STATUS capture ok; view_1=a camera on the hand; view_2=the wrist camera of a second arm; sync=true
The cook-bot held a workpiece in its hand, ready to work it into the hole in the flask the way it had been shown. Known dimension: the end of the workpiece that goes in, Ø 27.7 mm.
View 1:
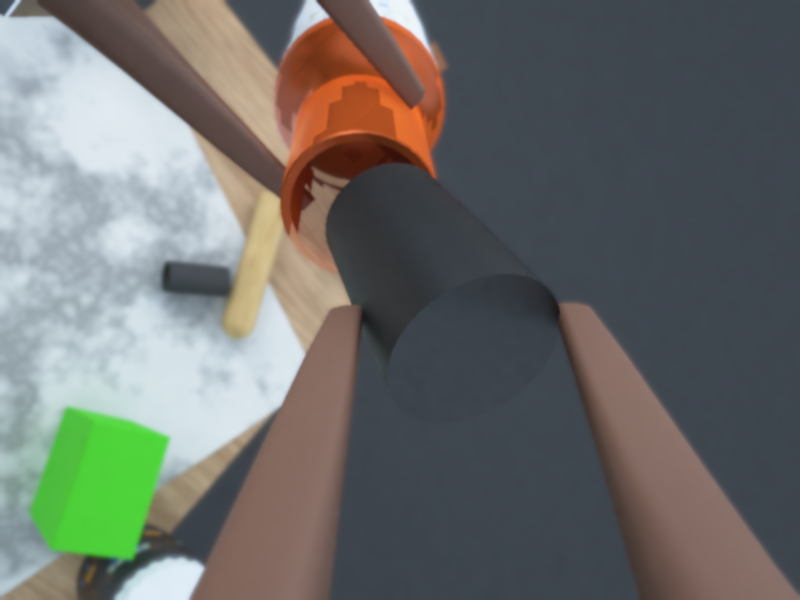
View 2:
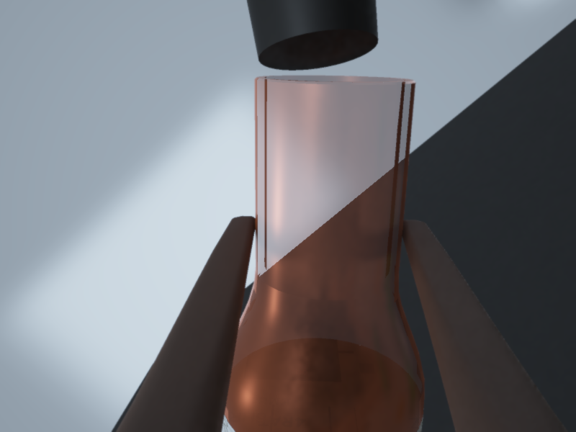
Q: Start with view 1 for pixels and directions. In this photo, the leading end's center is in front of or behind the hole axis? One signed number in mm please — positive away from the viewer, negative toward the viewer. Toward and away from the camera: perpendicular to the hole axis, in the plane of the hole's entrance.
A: +0.6

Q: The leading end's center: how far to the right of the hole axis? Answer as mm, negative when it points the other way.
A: +5.0

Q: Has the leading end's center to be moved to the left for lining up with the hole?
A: yes

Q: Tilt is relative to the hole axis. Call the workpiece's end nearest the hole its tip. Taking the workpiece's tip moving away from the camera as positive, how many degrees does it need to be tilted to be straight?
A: 7°

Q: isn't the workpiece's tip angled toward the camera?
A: yes
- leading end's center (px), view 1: (386, 221)
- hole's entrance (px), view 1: (360, 209)
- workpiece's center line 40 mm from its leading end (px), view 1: (474, 350)
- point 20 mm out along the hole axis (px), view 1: (361, 256)
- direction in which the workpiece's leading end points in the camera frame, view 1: [-0.35, -0.58, 0.73]
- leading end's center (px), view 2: (317, 52)
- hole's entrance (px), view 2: (334, 78)
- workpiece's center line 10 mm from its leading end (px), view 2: (311, 4)
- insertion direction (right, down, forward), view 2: [-0.01, 0.95, 0.30]
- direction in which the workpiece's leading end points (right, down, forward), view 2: [0.13, 0.99, 0.01]
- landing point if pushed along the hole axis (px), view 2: (317, 77)
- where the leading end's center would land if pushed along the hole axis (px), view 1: (385, 210)

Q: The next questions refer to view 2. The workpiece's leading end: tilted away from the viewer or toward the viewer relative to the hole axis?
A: toward

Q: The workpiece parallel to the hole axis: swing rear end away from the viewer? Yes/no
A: no
